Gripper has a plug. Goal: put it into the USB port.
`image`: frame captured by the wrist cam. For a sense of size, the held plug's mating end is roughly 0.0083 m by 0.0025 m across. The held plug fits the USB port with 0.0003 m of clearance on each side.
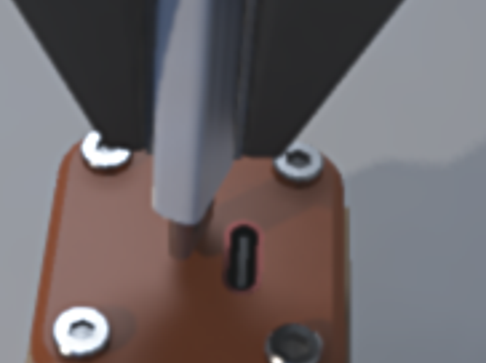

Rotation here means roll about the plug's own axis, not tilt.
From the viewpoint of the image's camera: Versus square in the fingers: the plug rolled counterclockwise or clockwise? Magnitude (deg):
Clockwise, 21°
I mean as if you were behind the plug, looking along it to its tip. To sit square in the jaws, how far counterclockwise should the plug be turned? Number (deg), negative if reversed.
+21
